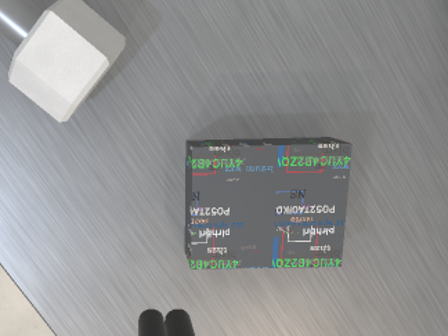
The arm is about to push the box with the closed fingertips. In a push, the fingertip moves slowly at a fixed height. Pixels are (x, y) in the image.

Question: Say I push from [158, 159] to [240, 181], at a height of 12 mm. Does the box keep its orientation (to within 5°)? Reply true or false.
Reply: false
